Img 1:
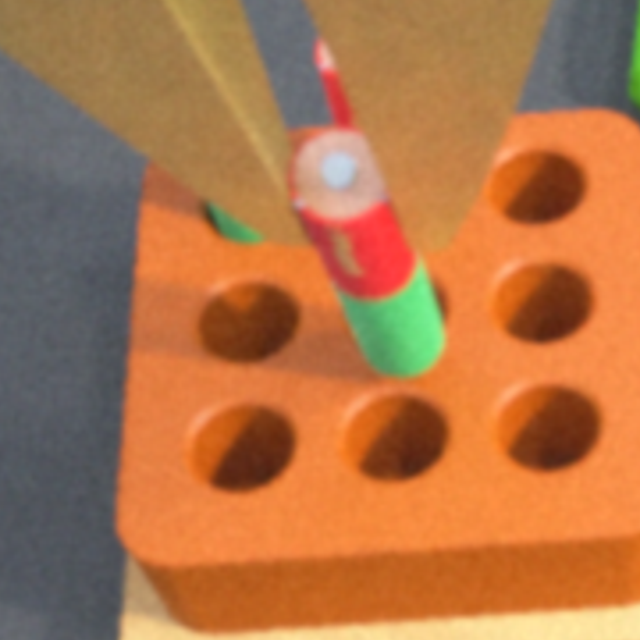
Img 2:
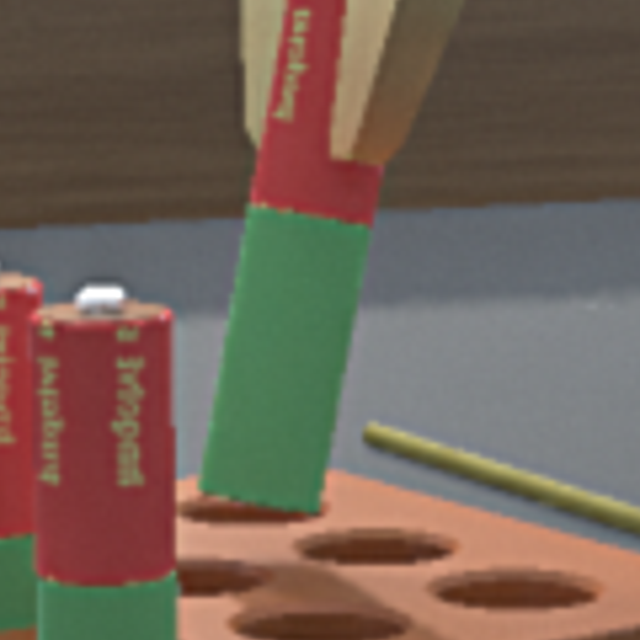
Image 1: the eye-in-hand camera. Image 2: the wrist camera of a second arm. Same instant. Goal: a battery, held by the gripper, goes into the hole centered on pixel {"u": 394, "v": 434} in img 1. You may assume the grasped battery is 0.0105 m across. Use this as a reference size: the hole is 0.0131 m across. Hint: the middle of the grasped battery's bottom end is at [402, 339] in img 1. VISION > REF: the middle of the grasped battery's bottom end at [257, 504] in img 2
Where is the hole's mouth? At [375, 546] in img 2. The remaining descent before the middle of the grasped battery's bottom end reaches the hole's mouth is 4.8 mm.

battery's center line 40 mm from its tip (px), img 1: [347, 193]
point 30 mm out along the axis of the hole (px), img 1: [349, 286]
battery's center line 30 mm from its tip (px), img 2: [322, 152]
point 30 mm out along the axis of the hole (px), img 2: [373, 197]
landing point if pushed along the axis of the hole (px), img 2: [258, 559]
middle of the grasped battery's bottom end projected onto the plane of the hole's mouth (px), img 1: [408, 361]
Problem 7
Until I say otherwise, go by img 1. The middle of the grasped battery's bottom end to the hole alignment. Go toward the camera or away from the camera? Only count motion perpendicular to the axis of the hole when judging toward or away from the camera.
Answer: toward
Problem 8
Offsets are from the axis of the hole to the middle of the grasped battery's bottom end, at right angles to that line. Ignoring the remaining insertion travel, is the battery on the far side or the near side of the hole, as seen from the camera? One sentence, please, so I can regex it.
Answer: It is on the far side.
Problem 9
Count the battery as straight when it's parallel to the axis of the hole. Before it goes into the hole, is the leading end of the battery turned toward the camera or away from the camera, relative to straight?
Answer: away
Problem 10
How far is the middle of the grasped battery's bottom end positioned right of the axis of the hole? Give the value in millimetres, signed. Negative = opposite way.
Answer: 4.2
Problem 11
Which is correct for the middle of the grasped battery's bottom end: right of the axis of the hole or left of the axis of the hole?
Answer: right
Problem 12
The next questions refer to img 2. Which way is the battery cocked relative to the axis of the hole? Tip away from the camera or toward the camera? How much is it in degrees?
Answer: toward, 9 degrees
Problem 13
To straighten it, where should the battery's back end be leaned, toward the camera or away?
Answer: It should be leaned toward the camera.
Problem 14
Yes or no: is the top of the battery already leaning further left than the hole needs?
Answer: no
